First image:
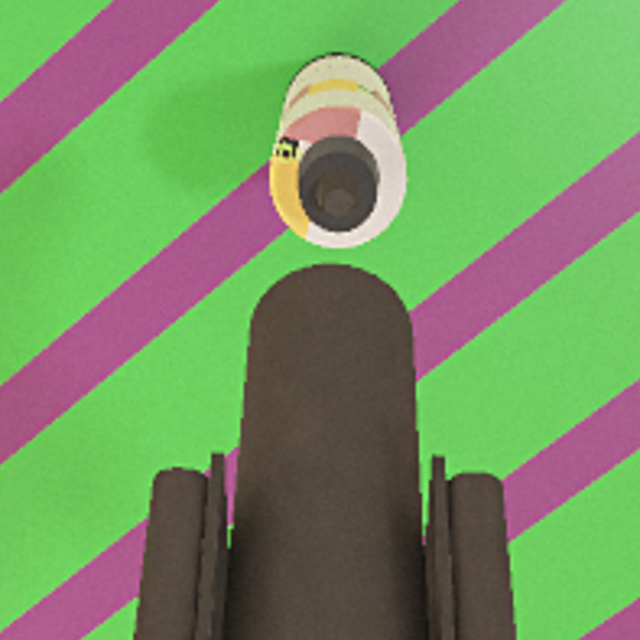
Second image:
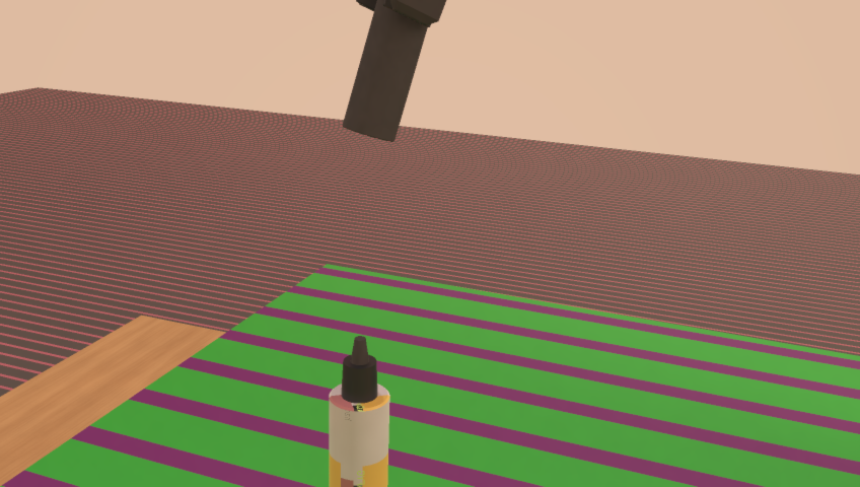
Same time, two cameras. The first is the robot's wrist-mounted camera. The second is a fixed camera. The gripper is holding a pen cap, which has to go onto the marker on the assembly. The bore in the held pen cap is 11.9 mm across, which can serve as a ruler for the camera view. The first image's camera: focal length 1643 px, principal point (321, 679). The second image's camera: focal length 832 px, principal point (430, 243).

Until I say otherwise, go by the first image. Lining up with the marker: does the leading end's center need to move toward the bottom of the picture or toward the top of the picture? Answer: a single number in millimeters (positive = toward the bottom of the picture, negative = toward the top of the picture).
-1

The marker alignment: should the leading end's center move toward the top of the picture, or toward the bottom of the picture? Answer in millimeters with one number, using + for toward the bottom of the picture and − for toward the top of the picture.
-1

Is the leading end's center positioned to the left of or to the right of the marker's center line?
Left

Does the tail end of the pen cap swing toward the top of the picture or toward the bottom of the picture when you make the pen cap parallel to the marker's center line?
Up

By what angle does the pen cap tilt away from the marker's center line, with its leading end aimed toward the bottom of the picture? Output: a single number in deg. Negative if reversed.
-17
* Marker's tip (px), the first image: (338, 202)
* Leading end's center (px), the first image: (331, 336)
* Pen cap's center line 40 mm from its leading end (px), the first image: (325, 618)
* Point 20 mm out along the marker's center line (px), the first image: (338, 232)
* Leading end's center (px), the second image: (368, 134)
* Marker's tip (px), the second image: (360, 338)
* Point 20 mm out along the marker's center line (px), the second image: (360, 276)
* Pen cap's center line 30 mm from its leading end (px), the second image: (398, 28)
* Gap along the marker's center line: 63 mm
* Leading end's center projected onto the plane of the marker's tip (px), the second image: (365, 338)
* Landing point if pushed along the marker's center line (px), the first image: (332, 214)

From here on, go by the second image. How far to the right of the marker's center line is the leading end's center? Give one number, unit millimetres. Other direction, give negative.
2

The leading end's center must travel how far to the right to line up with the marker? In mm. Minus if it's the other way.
-2

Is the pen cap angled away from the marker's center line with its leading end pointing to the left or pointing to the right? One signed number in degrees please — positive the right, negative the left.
-15

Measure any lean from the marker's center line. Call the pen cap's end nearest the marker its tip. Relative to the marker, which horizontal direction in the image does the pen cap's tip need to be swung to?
Right
